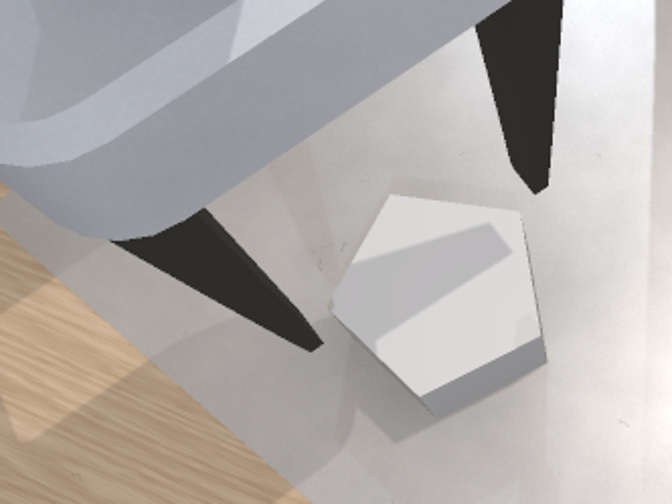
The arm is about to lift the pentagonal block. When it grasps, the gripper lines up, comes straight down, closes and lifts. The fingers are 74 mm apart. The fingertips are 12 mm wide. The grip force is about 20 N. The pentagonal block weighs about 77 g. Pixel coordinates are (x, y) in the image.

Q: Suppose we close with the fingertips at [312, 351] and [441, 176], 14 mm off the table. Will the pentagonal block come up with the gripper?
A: Yes
